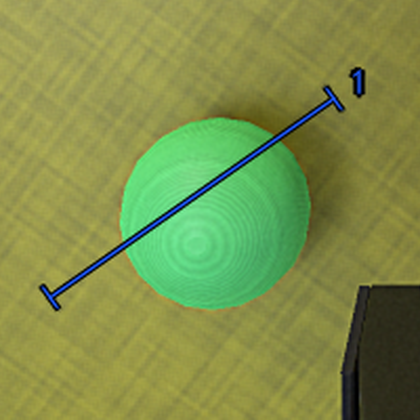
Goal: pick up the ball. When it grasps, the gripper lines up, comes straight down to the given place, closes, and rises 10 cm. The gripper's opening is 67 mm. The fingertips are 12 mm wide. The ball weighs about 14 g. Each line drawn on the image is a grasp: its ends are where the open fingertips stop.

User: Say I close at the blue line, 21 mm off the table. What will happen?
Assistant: It's held firmly, and lifts cleanly.
